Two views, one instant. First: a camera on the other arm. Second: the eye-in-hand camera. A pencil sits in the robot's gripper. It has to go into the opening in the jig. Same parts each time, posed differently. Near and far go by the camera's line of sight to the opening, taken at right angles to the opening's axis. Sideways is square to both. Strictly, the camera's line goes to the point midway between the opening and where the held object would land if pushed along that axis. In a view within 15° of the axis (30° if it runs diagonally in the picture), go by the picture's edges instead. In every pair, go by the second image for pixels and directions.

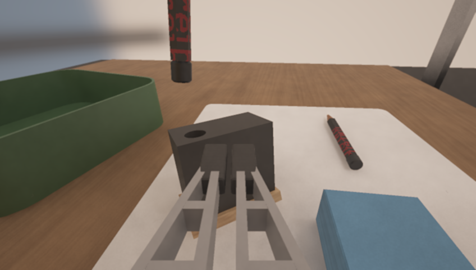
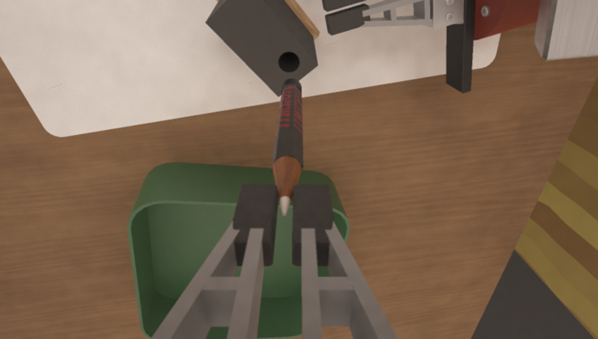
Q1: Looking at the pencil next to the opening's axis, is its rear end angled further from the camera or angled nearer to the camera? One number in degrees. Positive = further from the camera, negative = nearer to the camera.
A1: -9

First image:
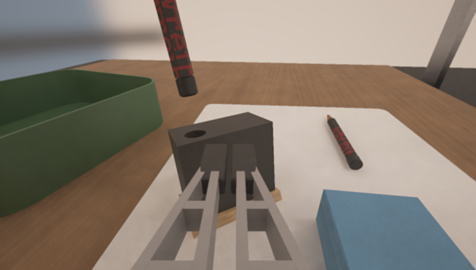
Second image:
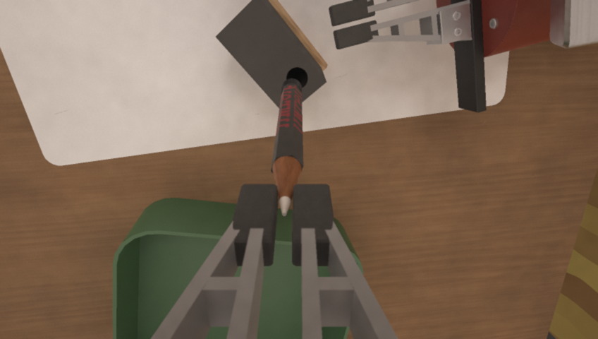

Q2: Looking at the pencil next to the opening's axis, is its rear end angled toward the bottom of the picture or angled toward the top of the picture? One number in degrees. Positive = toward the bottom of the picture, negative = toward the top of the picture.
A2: +5

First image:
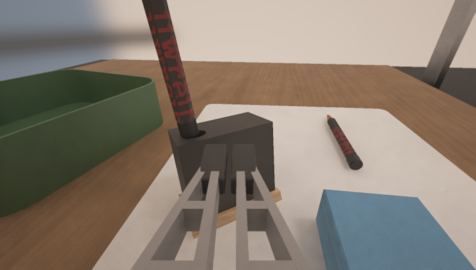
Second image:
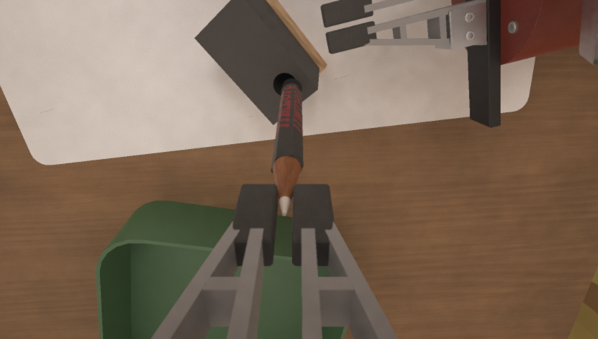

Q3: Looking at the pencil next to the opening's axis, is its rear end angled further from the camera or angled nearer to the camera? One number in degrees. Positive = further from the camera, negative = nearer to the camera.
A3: 0

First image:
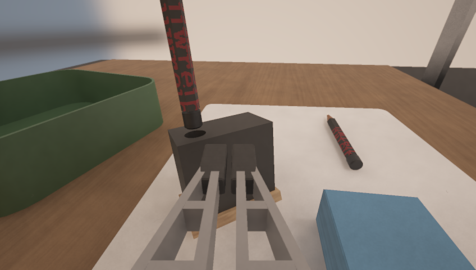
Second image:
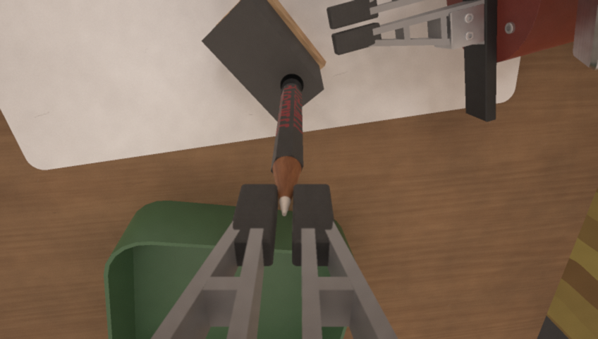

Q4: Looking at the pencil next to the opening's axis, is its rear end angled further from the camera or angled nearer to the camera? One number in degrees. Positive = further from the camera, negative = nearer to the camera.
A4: 0
